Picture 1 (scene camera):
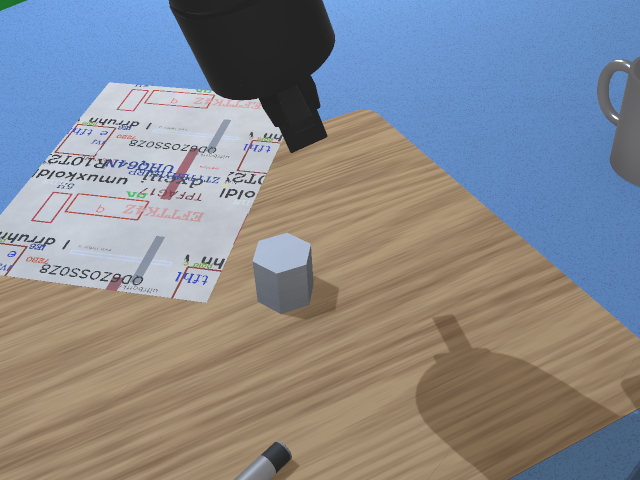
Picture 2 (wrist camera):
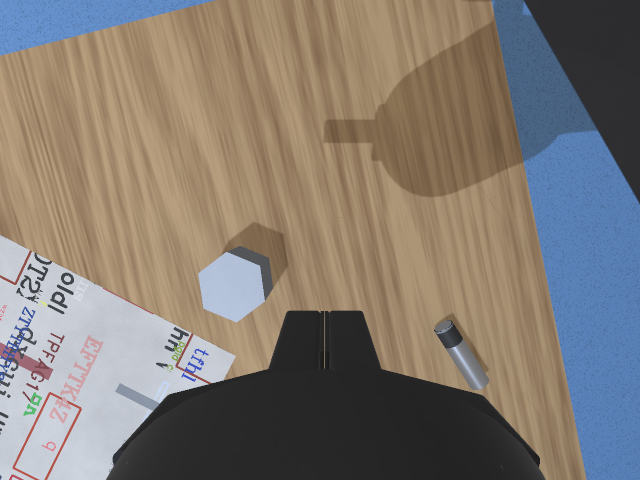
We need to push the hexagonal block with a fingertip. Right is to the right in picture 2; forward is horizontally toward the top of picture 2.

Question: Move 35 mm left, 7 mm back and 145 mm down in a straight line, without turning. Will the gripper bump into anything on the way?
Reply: Yes.
